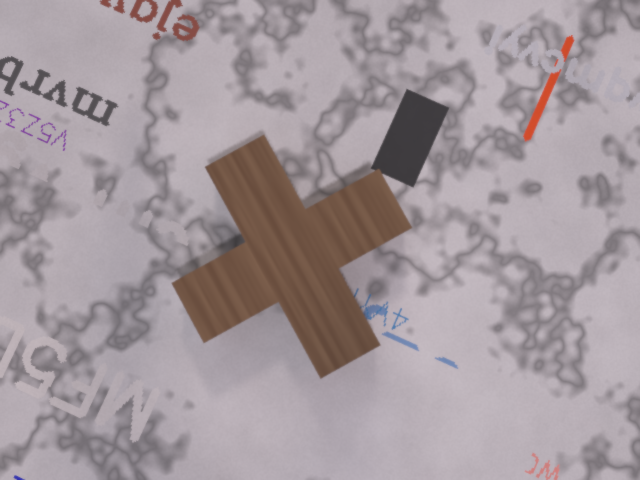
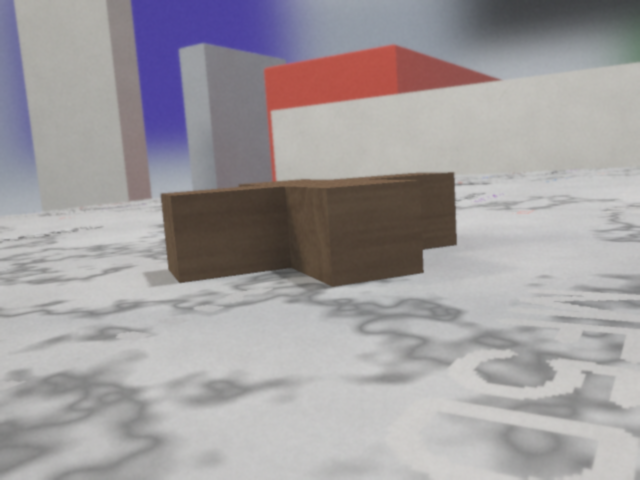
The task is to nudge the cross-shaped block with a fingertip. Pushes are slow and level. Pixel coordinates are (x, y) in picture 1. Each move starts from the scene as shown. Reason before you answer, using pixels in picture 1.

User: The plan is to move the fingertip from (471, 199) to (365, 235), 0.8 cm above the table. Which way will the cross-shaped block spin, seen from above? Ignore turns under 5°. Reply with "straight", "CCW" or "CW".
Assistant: Center of mass: (293, 256)
Looking along the push, its line passes 0.1 cm left of the center of mass.
That leaves almost no lever to turn it.
Answer: straight

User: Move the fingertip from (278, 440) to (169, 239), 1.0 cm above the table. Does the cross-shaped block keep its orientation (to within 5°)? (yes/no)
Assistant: Center of mass: (293, 256)
Looking along the push, its line passes 3.7 cm left of the center of mass.
Pushing on the left turns it clockwise.
Answer: no

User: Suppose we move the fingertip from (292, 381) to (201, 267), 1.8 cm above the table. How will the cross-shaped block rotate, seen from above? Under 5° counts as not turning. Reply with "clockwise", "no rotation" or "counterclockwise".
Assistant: Center of mass: (293, 256)
Looking along the push, its line passes 2.8 cm left of the center of mass.
Pushing on the left turns it clockwise.
Answer: clockwise

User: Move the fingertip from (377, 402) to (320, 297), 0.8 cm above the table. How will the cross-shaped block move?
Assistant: Center of mass: (293, 256)
Looking along the push, its line passes 0.1 cm right of the center of mass.
That leaves almost no lever to turn it.
Answer: It slides along with almost no turn.

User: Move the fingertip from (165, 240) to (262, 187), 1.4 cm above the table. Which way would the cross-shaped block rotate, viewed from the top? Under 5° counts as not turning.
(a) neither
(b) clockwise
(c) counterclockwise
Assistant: Center of mass: (293, 256)
Looking along the push, its line passes 2.7 cm left of the center of mass.
Pushing on the left turns it clockwise.
Answer: b
